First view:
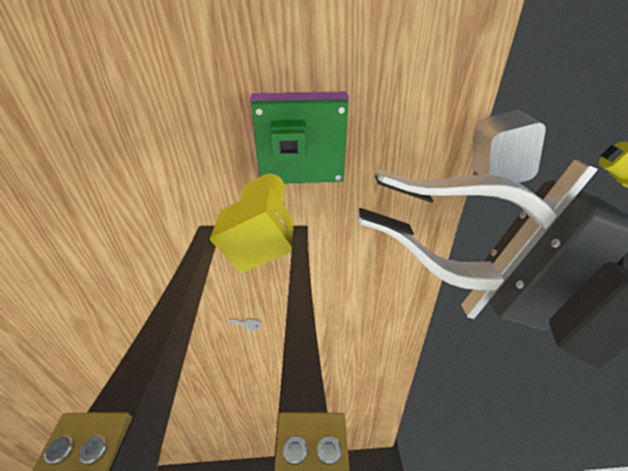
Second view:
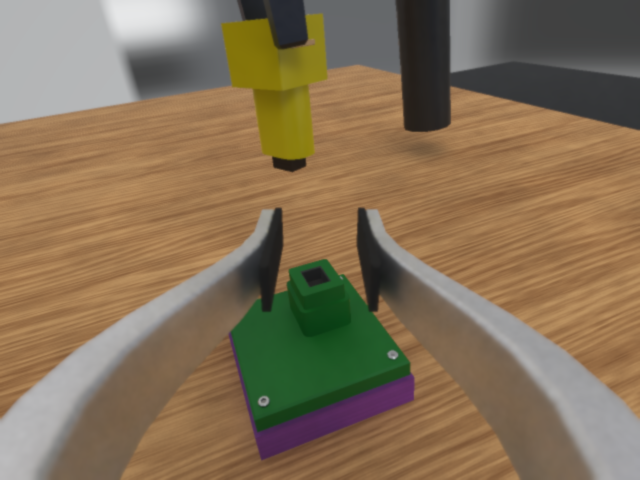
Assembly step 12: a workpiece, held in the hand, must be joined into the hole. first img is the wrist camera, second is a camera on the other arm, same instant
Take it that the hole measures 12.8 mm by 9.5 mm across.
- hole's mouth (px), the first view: (288, 147)
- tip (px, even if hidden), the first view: (264, 183)
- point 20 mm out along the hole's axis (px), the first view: (288, 159)
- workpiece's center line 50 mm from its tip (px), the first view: (254, 234)
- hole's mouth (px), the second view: (315, 276)
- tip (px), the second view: (289, 167)
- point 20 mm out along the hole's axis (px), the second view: (310, 239)
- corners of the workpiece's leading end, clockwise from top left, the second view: (274, 168), (287, 162), (305, 166), (292, 172)
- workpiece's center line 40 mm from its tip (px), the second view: (277, 70)
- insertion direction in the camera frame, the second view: [0.09, 0.86, 0.51]
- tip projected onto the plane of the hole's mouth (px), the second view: (302, 261)
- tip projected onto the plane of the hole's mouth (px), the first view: (268, 149)
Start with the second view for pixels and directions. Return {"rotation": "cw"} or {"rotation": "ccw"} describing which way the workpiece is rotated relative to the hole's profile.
{"rotation": "ccw"}
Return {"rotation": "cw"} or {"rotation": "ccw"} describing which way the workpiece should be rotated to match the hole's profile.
{"rotation": "cw"}
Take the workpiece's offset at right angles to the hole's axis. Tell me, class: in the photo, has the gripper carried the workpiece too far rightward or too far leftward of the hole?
It has carried it too far leftward.
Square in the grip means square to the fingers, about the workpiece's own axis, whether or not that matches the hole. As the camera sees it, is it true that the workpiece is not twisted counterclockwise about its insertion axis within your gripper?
No
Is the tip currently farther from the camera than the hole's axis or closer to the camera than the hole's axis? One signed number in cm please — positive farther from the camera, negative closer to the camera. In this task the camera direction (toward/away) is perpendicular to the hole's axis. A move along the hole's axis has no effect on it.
1.4
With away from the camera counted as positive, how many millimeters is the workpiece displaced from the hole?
14 mm
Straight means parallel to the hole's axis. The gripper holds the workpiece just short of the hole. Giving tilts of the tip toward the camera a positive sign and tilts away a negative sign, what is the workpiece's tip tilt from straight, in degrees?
+2°
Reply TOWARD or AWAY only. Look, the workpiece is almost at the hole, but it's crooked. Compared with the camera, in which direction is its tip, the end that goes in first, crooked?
TOWARD
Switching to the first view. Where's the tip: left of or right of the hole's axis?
left
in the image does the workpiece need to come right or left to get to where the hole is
right
